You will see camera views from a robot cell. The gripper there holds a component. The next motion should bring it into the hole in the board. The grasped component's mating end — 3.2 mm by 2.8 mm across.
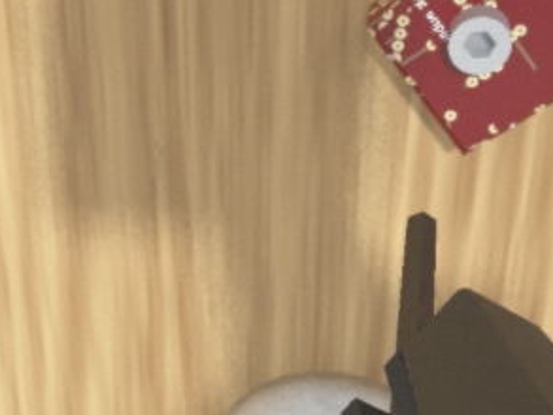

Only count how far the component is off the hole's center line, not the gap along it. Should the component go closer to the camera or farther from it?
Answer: Closer
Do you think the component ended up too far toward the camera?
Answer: No
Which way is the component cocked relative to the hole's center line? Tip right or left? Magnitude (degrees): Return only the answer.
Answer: 0°
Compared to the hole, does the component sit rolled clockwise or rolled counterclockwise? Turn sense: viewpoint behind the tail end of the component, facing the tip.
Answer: counterclockwise
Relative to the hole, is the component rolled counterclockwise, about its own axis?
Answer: yes
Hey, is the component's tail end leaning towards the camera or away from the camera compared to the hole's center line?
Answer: towards
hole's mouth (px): (479, 46)
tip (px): (421, 225)
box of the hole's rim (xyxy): [464, 33, 494, 59]
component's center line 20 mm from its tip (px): (415, 325)
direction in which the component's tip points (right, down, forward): [0.25, -0.46, 0.86]
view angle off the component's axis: 24°
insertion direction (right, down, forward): [0.24, -0.52, 0.82]
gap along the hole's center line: 43 mm
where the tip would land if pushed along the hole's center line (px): (429, 63)
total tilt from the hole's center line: 4°
